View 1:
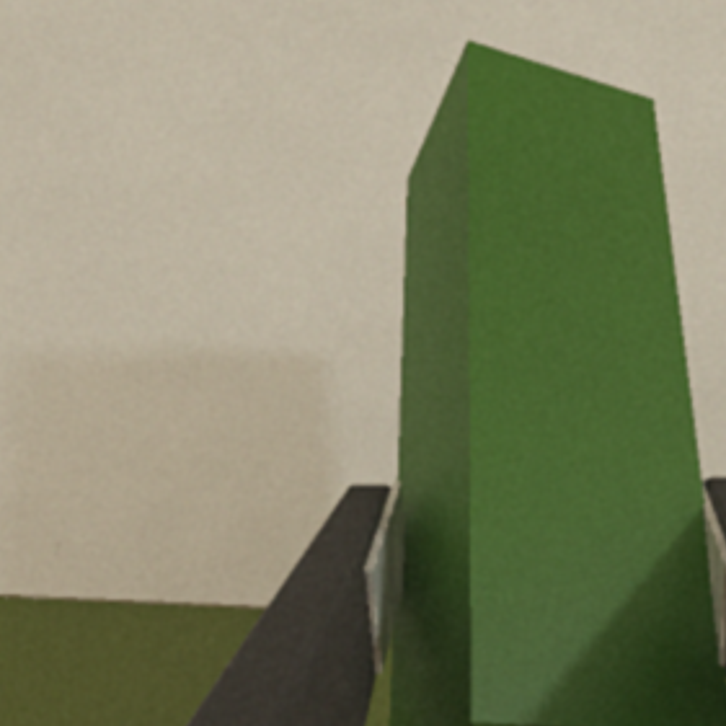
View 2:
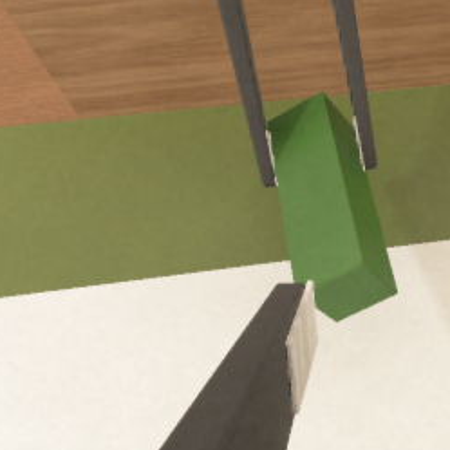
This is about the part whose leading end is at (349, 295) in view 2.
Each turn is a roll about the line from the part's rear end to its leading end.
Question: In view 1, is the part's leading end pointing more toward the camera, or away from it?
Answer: away
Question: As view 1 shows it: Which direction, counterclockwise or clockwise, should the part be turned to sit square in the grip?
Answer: counterclockwise
